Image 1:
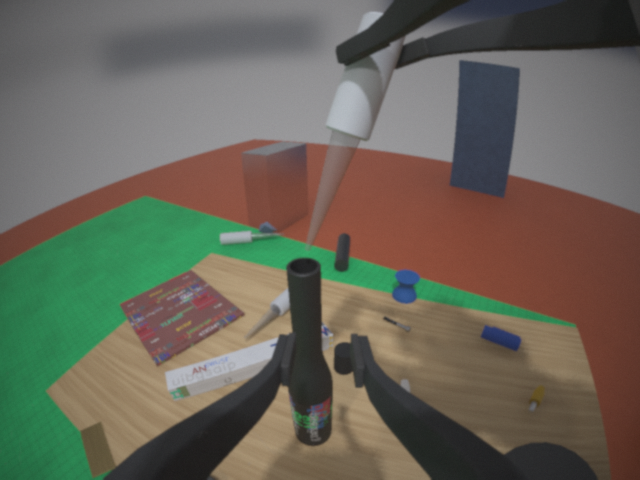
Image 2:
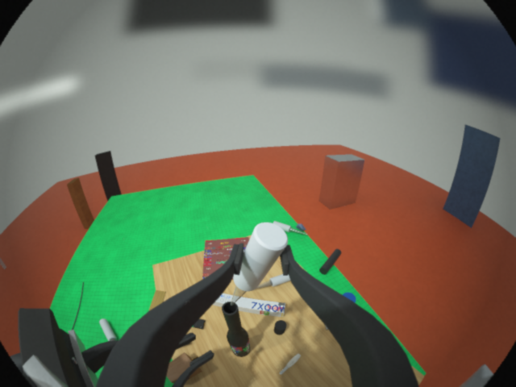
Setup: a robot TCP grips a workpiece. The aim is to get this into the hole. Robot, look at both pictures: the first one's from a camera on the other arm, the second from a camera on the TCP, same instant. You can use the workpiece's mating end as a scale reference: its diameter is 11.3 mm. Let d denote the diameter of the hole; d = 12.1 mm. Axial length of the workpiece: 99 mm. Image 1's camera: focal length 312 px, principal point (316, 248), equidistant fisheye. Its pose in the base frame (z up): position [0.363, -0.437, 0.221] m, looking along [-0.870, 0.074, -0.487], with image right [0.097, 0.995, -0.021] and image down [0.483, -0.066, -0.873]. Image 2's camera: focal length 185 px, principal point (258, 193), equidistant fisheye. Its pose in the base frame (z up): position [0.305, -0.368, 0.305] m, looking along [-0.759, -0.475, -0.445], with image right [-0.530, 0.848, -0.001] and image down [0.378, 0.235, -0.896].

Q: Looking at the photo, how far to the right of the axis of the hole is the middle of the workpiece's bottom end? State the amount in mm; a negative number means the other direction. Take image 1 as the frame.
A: 2

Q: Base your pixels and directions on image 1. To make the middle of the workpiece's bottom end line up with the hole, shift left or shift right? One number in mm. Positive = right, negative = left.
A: -2

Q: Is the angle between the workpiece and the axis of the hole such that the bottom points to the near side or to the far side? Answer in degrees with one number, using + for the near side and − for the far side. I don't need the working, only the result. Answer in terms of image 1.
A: 3

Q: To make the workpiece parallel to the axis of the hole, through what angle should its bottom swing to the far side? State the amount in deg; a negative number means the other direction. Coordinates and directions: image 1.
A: 3

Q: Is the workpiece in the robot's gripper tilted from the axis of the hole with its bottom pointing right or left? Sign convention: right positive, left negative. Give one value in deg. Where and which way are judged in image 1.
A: -19

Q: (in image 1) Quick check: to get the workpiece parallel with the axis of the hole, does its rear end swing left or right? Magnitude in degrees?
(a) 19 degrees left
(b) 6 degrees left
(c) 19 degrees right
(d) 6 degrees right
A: a

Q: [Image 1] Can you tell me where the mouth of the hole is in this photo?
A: (303, 265)

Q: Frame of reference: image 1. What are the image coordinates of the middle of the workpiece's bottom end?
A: (307, 249)

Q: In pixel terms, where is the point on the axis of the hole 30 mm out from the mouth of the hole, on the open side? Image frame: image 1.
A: (300, 200)

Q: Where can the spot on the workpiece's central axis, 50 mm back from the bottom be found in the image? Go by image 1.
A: (346, 136)

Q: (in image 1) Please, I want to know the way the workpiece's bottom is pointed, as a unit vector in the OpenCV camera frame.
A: [-0.30, 0.87, 0.40]

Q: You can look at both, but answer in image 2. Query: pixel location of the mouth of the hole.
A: (229, 307)

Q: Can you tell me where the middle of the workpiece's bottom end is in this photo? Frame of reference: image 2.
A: (231, 304)

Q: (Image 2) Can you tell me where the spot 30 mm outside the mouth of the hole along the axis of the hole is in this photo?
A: (225, 290)

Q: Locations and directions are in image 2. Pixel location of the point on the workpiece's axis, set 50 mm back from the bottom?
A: (245, 280)

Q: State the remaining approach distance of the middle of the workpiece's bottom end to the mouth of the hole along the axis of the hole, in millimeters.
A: 7 mm

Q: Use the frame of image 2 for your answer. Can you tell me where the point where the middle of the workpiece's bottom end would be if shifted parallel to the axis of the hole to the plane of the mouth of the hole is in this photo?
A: (232, 308)

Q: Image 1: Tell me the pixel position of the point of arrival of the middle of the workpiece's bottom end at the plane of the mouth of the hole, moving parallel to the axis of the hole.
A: (308, 263)
